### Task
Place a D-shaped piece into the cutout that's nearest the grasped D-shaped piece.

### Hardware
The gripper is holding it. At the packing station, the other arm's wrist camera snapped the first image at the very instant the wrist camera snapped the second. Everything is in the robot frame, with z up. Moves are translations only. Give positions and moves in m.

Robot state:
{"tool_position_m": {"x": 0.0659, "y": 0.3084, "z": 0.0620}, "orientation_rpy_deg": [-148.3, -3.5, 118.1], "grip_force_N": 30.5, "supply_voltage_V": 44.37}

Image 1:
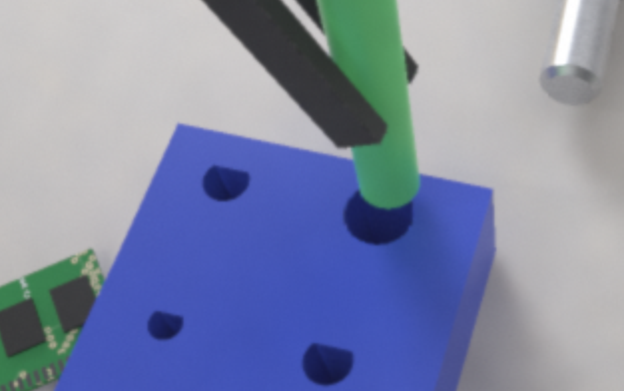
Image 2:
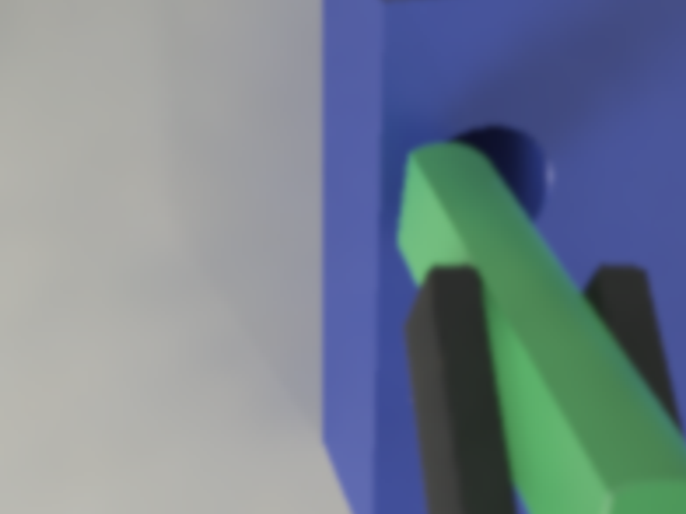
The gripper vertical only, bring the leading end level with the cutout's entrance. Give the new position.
{"x": 0.0659, "y": 0.3084, "z": 0.0589}

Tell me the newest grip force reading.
30.5 N
